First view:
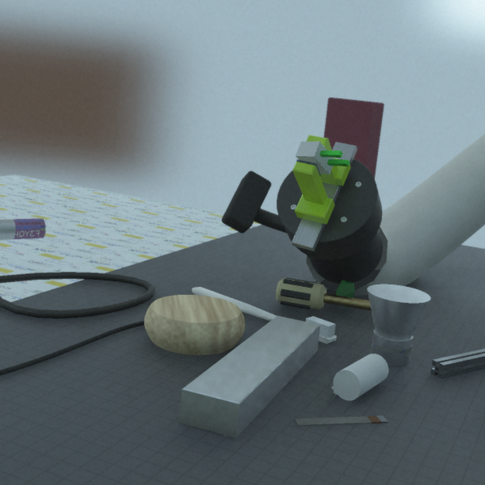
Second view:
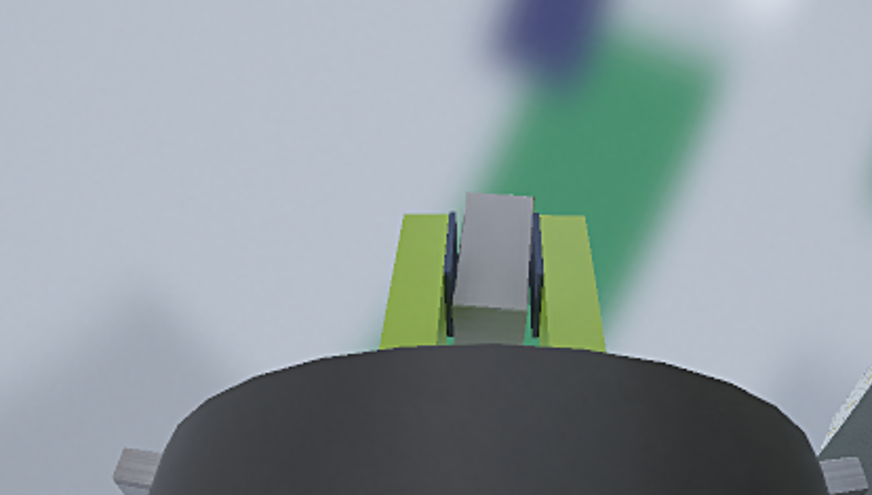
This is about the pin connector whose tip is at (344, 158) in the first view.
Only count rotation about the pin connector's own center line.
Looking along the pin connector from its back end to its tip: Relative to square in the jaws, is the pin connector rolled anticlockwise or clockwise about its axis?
clockwise
